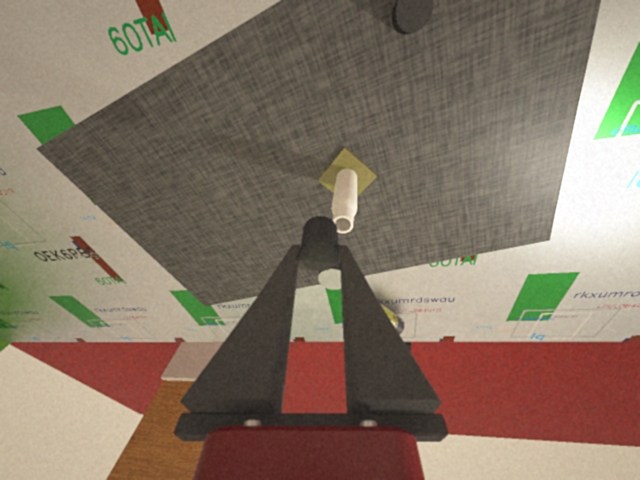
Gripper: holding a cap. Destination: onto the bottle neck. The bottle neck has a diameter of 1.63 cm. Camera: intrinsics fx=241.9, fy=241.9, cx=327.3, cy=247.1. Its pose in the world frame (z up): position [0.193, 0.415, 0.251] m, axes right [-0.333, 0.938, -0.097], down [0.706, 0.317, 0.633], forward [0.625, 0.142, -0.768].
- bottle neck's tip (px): [342, 224]
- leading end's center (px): [320, 230]
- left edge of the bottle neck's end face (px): [332, 223]
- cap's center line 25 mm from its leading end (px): [319, 254]
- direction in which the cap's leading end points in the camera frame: [0.00, -0.64, 0.77]
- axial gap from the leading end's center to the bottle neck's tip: 2.44 cm
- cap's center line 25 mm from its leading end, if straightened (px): [315, 254]
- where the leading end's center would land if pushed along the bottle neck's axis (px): [324, 211]
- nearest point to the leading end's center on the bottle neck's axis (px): [341, 244]
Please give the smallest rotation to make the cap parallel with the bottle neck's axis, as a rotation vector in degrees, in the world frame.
[5, 2, 0]
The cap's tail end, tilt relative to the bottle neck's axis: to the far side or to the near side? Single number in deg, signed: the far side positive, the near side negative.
-1
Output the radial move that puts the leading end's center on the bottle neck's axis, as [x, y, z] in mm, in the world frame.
[5.5, 17.3, 0.0]
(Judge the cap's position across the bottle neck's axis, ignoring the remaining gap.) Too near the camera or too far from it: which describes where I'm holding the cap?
Too near the camera.
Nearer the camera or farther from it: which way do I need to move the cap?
Farther from it.
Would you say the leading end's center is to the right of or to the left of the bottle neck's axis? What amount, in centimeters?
left, 1.56 cm
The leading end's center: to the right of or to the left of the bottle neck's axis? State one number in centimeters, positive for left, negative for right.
+1.56
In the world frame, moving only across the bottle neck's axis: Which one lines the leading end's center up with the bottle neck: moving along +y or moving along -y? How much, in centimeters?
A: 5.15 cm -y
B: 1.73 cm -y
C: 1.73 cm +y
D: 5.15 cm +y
C
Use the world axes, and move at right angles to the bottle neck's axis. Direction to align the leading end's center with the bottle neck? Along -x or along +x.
+x
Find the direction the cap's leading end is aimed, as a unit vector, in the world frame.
[0.03, -0.09, -1.00]
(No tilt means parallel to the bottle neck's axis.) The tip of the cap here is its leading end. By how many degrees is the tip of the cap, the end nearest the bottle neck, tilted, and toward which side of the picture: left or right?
6° to the left
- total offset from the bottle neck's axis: 1.82 cm
